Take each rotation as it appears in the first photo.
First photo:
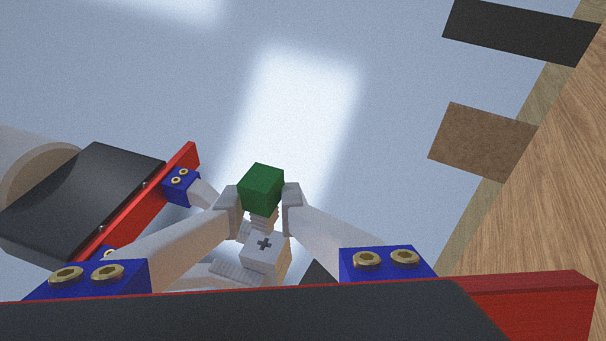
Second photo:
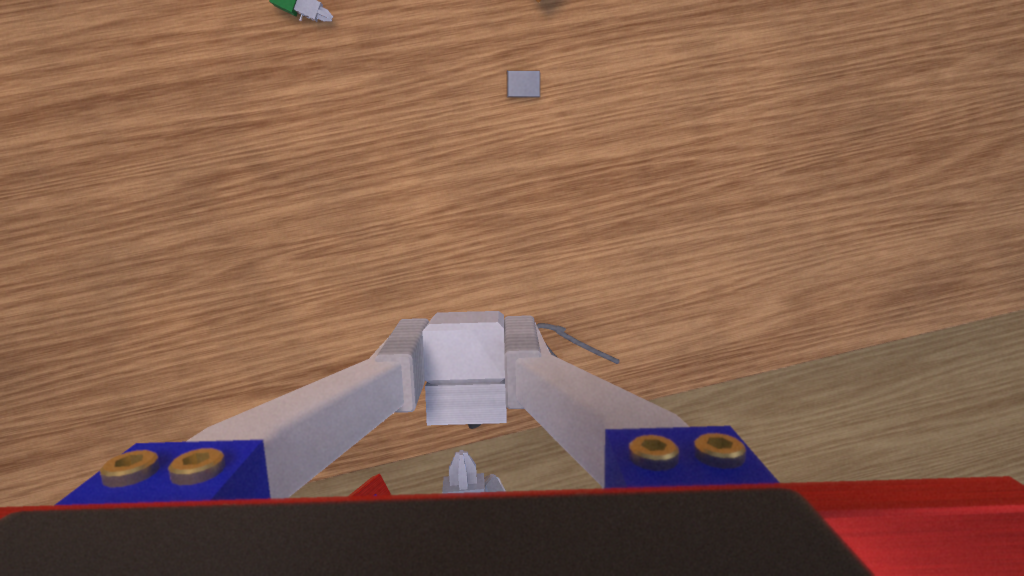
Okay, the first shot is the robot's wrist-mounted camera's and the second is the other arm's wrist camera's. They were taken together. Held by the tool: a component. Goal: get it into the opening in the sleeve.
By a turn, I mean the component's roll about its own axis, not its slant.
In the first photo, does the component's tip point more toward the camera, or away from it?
away
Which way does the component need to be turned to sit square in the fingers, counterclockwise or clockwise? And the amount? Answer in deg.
counterclockwise, 26 deg
